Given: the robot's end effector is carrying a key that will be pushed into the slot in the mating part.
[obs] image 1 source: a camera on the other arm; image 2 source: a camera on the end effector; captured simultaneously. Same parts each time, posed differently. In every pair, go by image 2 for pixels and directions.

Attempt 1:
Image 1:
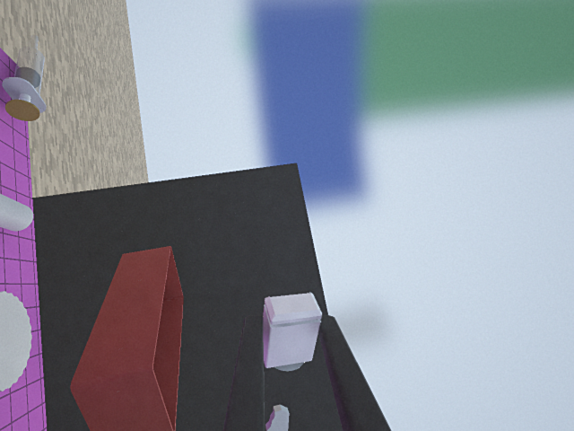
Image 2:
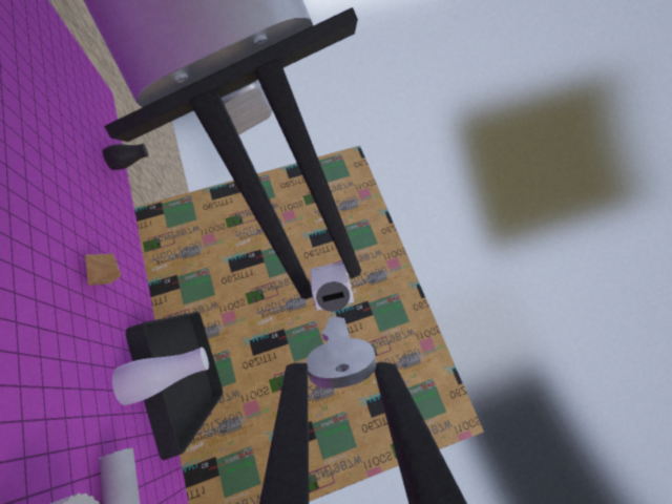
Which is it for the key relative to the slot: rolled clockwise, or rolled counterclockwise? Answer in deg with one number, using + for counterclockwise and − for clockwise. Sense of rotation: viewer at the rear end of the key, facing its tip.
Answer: -2.4
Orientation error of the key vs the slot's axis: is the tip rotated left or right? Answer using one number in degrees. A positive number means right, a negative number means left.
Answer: -1.6
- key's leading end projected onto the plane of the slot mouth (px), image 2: (327, 288)
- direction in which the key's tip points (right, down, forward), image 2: [-0.10, -0.26, 0.96]

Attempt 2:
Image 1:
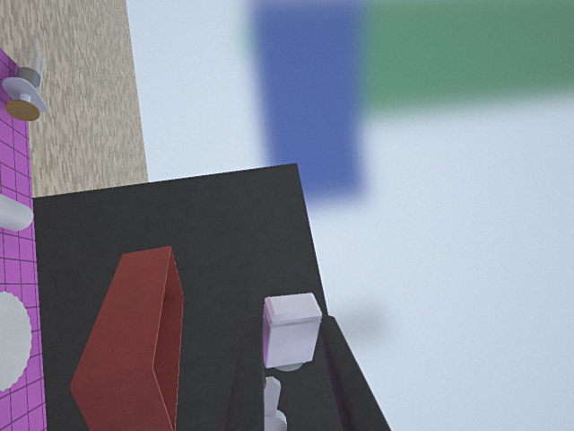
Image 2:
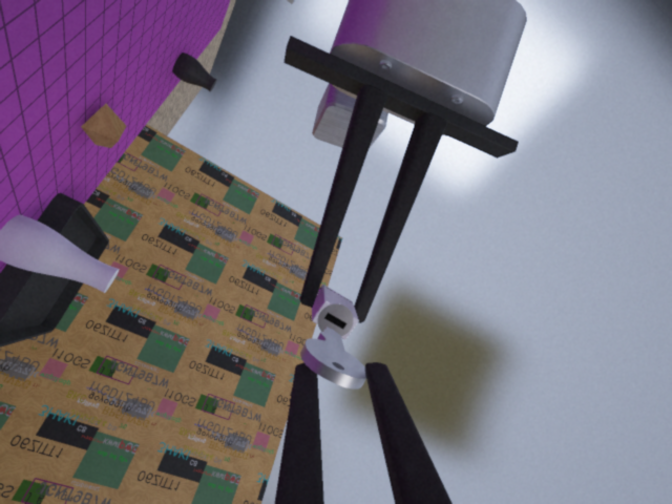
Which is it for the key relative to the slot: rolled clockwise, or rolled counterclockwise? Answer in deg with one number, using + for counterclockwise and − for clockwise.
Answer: 5.7
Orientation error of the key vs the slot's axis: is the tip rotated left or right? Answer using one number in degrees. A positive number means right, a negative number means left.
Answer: -1.0
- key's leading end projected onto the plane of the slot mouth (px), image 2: (326, 315)
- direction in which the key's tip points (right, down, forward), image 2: [-0.08, -0.13, 0.99]

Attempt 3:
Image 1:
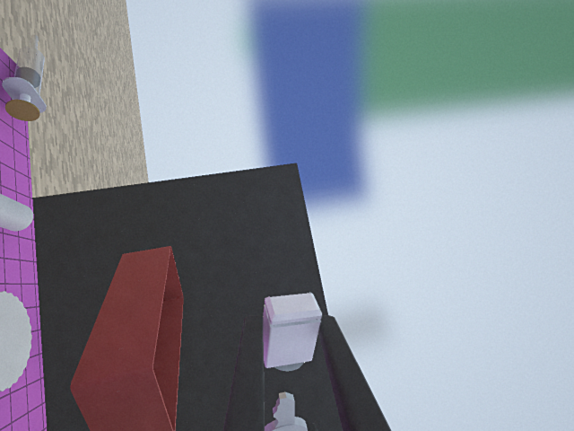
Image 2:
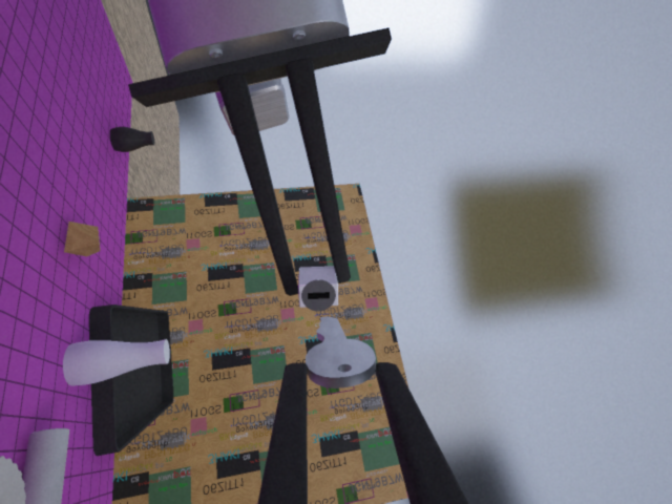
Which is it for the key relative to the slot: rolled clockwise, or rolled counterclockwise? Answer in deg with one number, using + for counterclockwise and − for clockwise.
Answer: 2.8
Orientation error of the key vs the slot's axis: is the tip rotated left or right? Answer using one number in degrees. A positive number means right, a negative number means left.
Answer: -7.4
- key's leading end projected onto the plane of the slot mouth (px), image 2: (321, 293)
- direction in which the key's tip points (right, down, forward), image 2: [-0.20, -0.27, 0.94]

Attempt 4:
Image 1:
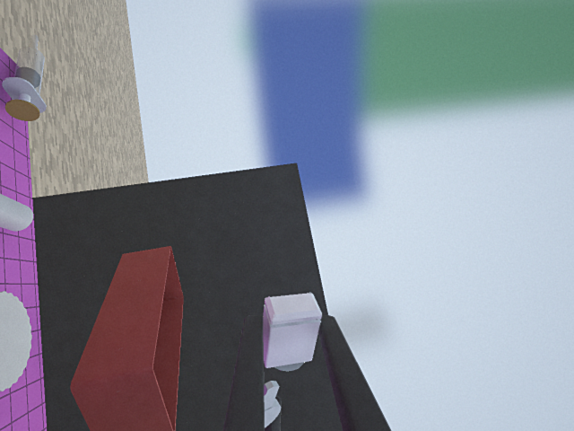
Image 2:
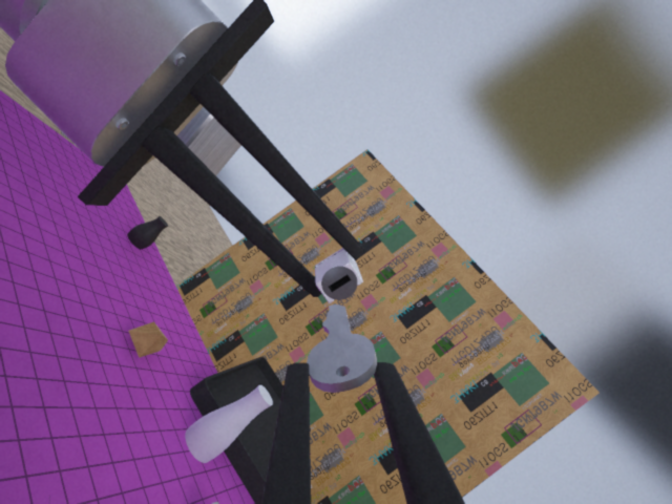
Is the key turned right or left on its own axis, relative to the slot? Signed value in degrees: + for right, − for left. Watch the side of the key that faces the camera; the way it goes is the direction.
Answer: 19.3
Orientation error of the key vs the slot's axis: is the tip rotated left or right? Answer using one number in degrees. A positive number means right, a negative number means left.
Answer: -0.1
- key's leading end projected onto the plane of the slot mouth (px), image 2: (330, 288)
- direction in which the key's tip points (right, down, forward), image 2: [-0.10, -0.42, 0.90]
